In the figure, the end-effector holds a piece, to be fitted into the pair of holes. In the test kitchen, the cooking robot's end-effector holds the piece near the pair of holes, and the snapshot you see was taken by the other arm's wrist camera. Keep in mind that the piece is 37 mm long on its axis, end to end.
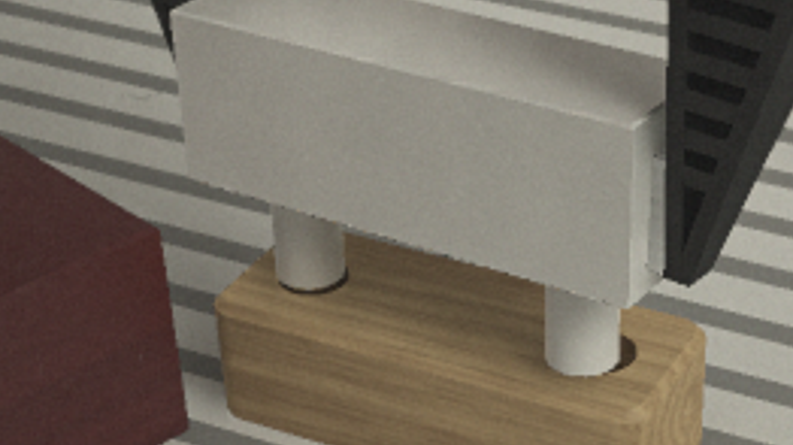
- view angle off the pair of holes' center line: 57°
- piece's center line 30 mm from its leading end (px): [433, 92]
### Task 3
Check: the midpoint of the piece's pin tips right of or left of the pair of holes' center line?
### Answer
left
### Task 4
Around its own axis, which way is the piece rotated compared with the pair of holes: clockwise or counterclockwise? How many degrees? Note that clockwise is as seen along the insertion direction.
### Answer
clockwise, 6°
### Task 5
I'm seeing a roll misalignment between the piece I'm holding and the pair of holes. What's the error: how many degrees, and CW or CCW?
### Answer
6° CW
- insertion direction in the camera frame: [0.01, 0.78, 0.63]
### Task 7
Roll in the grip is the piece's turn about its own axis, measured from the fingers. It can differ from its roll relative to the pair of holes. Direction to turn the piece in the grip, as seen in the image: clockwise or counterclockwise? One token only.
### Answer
clockwise
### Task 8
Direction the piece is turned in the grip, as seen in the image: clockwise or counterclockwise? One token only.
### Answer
counterclockwise
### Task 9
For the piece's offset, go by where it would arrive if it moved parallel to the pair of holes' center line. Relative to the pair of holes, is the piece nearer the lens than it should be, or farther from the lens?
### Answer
Nearer
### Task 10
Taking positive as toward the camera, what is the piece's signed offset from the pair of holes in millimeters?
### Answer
+2.2 mm
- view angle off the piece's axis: 60°
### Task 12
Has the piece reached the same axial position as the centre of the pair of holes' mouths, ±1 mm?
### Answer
yes
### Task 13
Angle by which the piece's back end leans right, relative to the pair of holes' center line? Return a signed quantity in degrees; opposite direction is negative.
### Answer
1
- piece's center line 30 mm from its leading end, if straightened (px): [431, 99]
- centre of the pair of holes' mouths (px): [452, 312]
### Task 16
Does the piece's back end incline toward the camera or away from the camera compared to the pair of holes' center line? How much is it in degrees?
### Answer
away, 4°
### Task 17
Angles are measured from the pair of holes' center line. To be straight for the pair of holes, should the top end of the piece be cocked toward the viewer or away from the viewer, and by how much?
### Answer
Toward the viewer, 4°
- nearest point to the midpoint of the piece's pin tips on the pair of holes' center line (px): [452, 306]
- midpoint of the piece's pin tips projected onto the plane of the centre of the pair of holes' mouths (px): [442, 323]
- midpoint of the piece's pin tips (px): [441, 316]
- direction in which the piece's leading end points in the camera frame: [0.01, 0.82, 0.58]
